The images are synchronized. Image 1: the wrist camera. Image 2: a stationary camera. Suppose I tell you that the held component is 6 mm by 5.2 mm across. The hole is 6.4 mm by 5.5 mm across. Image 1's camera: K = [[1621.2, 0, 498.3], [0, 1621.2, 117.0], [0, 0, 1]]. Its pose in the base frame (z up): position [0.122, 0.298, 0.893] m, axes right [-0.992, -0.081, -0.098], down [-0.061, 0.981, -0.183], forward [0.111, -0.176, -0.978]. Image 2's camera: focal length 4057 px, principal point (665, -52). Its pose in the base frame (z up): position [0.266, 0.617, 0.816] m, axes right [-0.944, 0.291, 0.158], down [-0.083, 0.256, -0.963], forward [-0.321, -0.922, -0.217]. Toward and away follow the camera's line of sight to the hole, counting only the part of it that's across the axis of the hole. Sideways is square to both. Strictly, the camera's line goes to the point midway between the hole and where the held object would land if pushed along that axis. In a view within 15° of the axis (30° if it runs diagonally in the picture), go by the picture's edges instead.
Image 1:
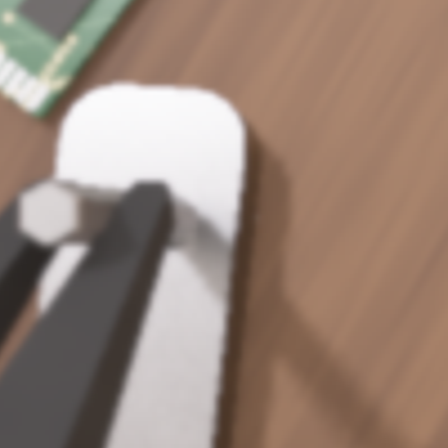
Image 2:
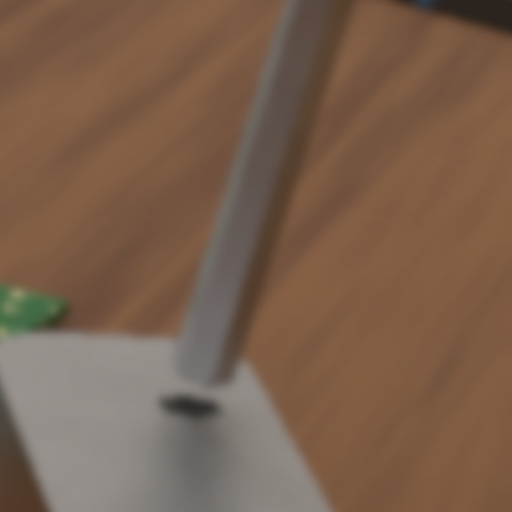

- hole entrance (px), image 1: (175, 227)
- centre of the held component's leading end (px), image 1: (176, 216)
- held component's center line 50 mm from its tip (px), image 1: (86, 214)
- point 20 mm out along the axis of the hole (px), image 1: (124, 207)
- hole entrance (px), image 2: (190, 406)
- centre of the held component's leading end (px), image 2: (201, 375)
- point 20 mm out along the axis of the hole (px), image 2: (219, 194)
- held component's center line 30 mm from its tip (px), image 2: (296, 74)
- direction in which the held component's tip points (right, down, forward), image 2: [-0.31, 0.91, 0.27]
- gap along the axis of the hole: 0.26 cm
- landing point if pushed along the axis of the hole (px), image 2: (197, 402)
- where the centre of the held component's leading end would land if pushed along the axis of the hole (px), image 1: (182, 219)
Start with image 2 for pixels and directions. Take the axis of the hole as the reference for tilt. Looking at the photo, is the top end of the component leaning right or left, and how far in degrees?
Right, 9°
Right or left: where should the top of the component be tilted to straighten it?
left
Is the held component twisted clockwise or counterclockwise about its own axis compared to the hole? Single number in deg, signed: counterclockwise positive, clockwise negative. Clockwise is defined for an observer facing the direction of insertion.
3
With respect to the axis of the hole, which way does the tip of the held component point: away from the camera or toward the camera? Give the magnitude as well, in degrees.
away, 4°
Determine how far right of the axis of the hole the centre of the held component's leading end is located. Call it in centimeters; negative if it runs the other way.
0.06
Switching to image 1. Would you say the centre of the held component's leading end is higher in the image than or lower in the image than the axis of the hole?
higher
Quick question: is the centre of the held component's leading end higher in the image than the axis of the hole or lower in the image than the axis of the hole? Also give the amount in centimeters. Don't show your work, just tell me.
higher, 0.13 cm
